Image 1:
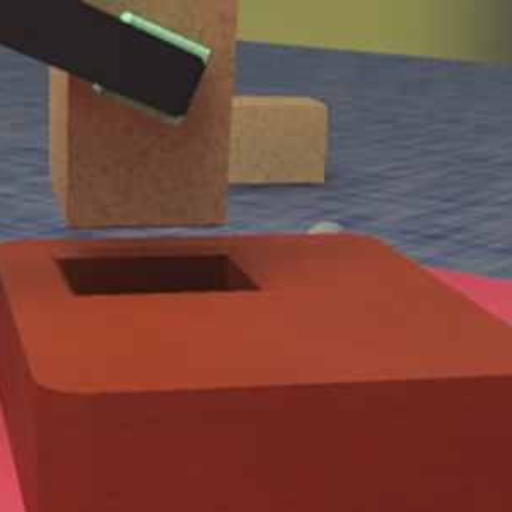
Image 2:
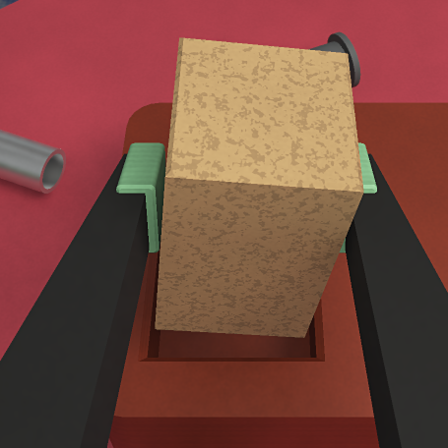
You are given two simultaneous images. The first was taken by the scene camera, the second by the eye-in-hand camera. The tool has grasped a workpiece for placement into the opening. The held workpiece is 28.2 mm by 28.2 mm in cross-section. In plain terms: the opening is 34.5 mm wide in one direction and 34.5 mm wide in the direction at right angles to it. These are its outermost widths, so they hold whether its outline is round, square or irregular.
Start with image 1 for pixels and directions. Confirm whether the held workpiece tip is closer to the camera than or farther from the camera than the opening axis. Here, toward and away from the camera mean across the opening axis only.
Closer

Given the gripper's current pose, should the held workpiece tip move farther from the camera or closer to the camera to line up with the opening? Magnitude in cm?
Farther, 0.08 cm

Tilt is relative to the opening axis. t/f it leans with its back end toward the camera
true

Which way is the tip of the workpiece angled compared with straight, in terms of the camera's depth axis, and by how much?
Away from the camera, 7°

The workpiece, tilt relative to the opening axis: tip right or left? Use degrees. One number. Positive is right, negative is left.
-1
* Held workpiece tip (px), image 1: (134, 204)
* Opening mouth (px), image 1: (158, 268)
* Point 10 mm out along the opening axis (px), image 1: (158, 216)
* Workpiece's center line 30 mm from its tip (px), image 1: (138, 40)
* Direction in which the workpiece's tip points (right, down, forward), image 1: [-0.06, 0.89, 0.44]
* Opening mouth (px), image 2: (233, 277)
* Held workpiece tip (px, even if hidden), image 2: (231, 268)
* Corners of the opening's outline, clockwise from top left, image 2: (161, 210), (308, 210), (316, 354), (146, 354)
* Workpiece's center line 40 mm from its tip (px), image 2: (257, 145)
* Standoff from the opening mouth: 1.23 cm
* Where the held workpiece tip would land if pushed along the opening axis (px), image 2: (233, 297)
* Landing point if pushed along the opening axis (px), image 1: (133, 269)

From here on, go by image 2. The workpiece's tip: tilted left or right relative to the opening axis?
Left

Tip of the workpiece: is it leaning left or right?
Left.
